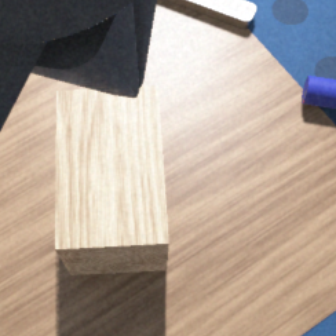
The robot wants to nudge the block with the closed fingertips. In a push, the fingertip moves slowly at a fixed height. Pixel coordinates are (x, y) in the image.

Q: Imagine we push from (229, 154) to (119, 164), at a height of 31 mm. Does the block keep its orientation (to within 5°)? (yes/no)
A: no
